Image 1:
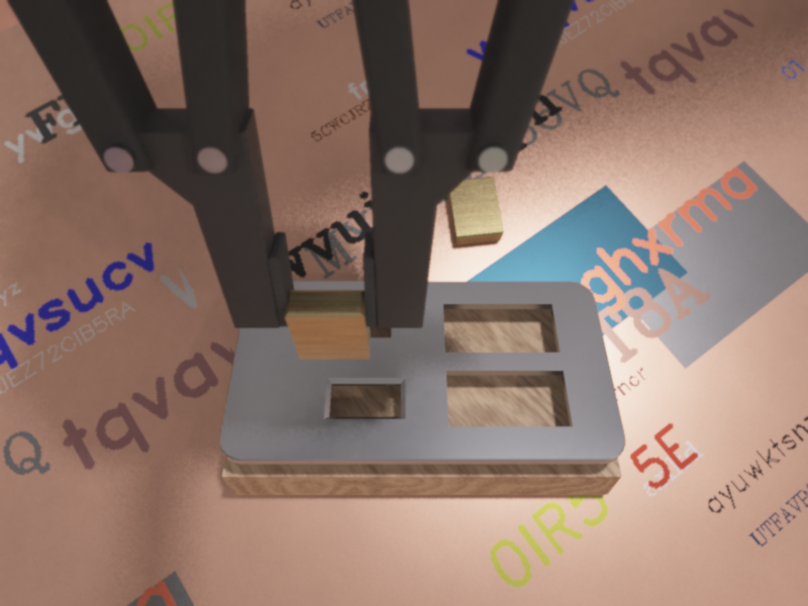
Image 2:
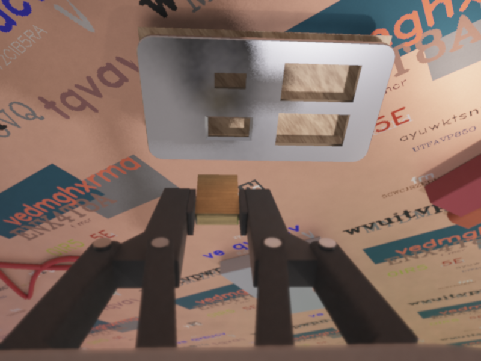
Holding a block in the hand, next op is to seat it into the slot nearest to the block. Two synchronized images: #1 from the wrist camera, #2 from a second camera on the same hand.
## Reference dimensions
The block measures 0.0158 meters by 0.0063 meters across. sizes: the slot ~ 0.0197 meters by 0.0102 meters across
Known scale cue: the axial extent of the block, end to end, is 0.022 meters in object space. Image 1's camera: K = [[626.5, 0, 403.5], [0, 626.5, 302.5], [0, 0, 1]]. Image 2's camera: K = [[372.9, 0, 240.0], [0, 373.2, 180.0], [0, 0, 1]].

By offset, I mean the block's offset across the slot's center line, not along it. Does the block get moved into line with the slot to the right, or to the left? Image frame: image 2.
right

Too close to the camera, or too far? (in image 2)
Too far.

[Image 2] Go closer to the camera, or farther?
Closer.

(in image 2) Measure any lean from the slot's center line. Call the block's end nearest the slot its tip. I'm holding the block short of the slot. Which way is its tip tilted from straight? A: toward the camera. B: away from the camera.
A

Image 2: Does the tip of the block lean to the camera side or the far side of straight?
It leans to the camera side, by 6°.

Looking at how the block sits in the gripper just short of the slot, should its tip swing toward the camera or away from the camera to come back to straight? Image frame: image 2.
Its tip should swing 6° away from the camera.
